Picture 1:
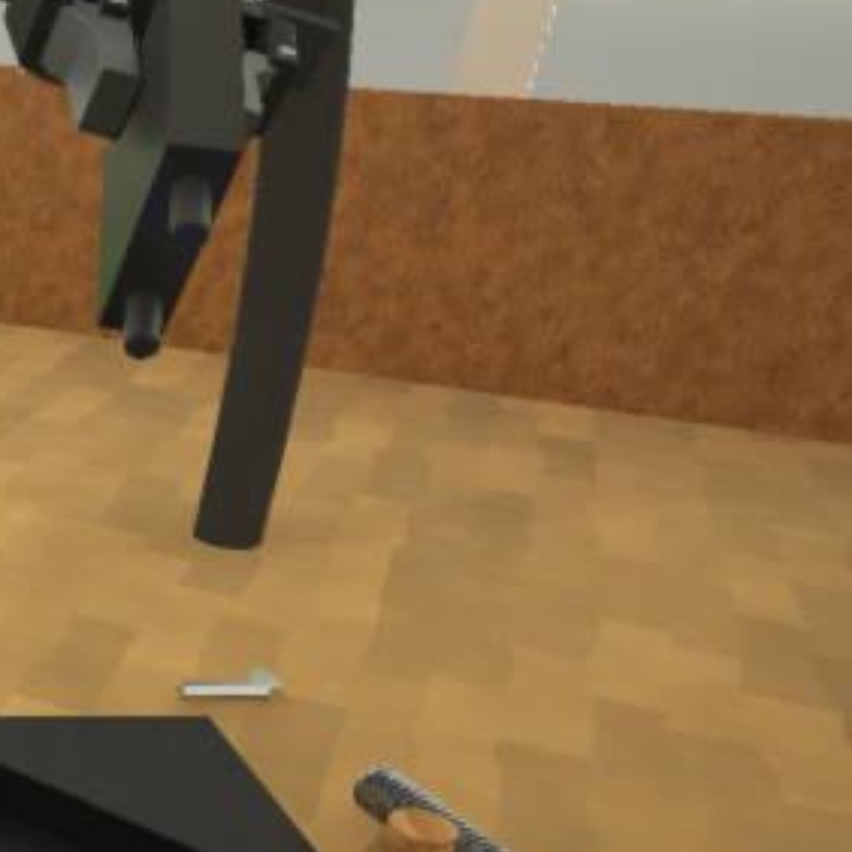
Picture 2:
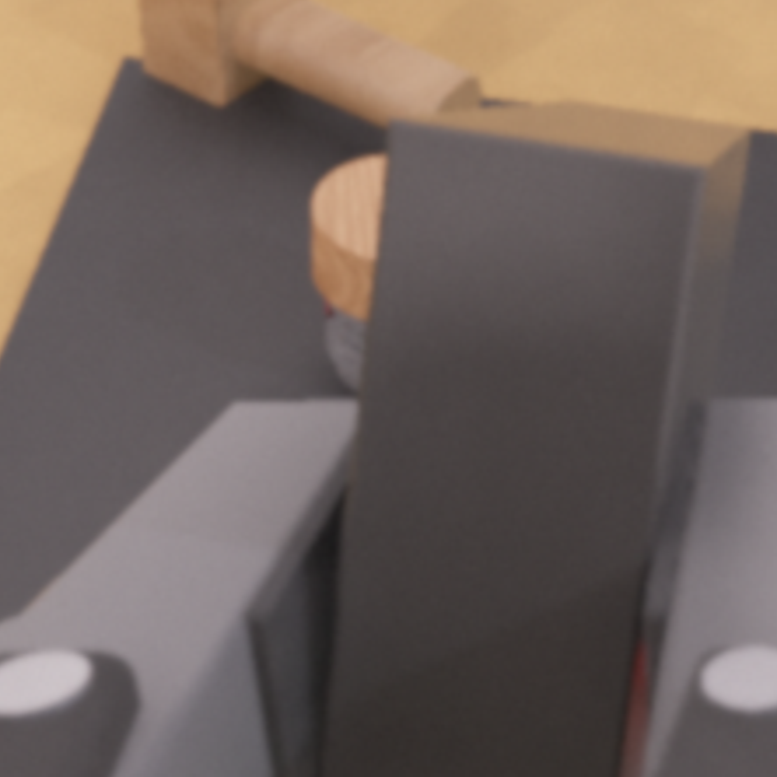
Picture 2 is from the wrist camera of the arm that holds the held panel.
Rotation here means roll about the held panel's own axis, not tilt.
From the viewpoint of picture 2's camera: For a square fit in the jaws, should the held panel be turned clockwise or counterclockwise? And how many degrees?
Counterclockwise, 9°
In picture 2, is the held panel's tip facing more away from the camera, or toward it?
Away
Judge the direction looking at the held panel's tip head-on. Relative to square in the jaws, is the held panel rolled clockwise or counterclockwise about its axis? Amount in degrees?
Counterclockwise, 9°
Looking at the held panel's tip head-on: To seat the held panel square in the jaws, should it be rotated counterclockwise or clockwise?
Clockwise
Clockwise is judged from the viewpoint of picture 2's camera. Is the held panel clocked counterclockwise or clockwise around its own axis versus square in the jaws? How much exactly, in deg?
Clockwise, 9°
